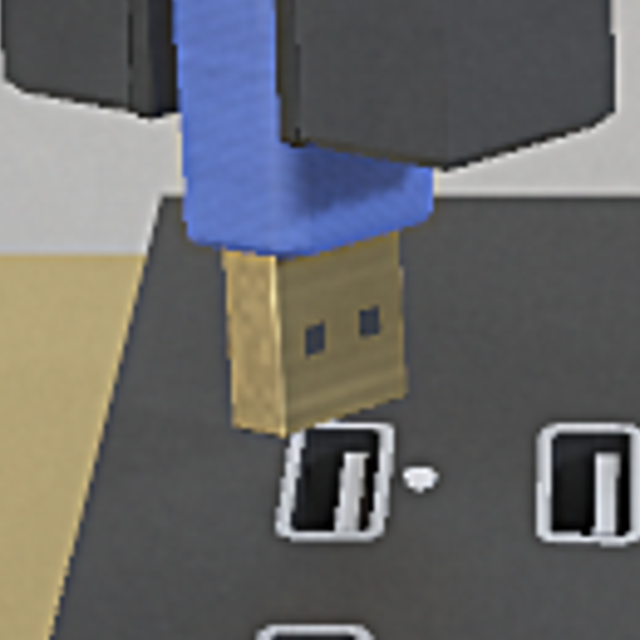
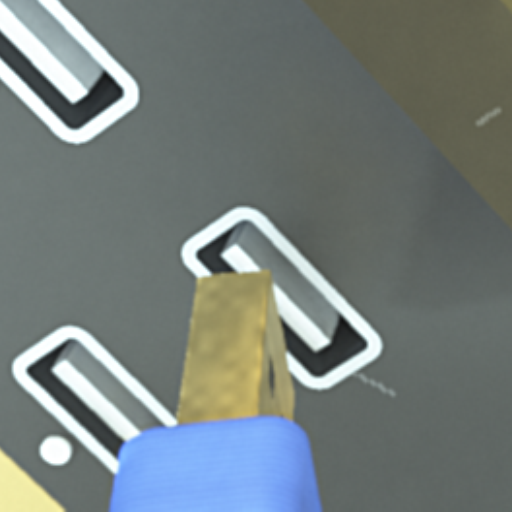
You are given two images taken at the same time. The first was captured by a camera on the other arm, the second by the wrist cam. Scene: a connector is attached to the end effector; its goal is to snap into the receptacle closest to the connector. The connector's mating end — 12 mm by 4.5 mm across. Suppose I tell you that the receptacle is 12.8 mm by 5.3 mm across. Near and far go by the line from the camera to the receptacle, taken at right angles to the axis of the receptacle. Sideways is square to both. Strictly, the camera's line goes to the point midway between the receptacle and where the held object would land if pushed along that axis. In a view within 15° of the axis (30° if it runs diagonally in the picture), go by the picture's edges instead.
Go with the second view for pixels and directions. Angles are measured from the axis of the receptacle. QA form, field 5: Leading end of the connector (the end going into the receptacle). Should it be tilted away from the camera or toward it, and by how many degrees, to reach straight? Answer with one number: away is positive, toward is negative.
6°
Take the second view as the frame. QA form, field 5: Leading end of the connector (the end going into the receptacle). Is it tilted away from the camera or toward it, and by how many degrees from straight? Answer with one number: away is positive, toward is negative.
-6°
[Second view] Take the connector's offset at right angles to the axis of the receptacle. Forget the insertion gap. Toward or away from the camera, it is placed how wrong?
Too much toward the camera
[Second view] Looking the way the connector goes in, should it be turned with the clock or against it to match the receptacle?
Against it
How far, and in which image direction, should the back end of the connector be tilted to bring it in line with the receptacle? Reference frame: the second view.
14° to the left
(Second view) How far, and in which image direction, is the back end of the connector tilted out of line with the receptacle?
14° to the right
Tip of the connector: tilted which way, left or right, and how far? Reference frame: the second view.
14° to the left
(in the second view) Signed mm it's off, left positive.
1.1 mm
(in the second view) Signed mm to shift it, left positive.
-1.1 mm
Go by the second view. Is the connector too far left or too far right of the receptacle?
left
